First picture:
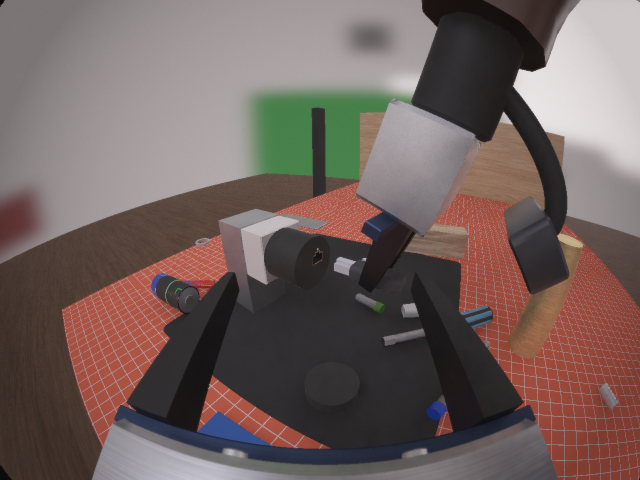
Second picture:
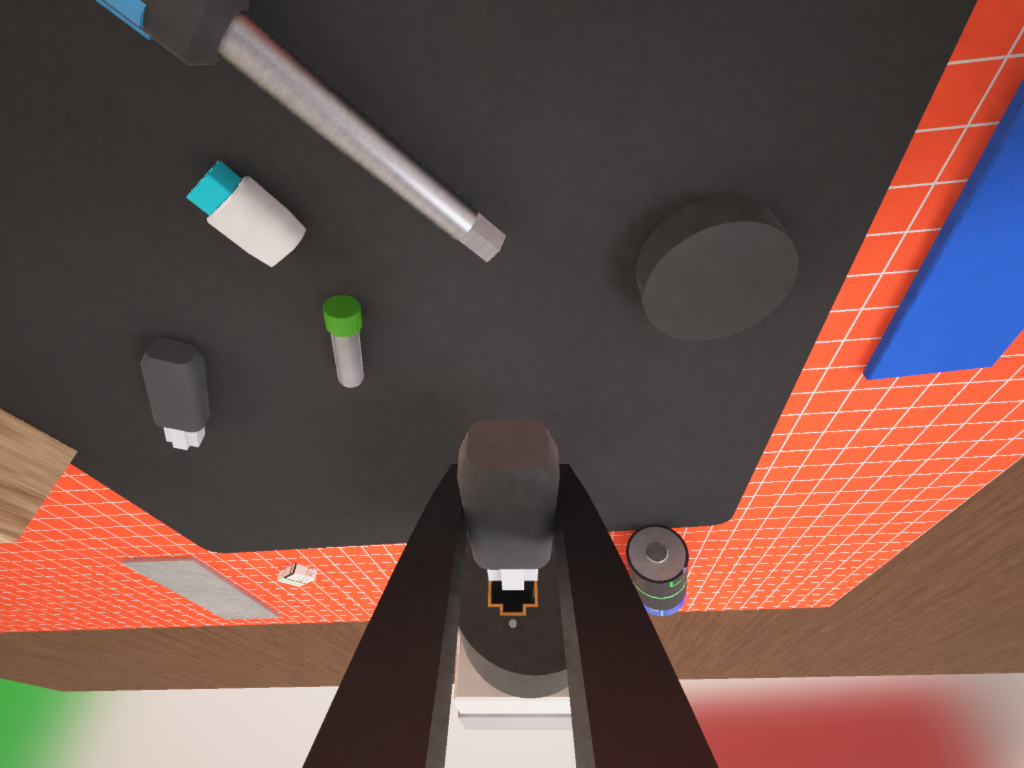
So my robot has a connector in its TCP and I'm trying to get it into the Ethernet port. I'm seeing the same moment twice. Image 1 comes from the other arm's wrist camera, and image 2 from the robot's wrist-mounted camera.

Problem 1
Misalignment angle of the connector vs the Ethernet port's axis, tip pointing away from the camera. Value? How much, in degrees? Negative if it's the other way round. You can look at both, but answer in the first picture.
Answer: -0.8
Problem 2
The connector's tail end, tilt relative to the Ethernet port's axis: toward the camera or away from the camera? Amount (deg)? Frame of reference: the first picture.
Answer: 0.8° away
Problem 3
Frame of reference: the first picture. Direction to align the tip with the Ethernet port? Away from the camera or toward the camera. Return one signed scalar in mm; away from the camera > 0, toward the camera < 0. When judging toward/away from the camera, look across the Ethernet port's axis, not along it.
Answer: +0.6
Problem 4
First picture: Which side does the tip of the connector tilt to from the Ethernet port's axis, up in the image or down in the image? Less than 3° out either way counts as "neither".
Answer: neither
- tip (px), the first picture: x=337, y=264
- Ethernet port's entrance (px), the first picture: x=317, y=258
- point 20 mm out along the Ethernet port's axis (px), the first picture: x=337, y=265
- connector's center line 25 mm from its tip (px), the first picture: x=365, y=272
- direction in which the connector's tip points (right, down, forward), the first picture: [-0.81, -0.21, 0.55]
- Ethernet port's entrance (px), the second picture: x=512, y=590
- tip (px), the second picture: x=513, y=567
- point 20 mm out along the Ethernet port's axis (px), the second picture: x=513, y=564
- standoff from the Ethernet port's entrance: 20.6 mm
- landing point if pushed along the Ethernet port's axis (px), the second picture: x=512, y=594
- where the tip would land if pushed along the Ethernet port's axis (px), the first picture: x=317, y=257
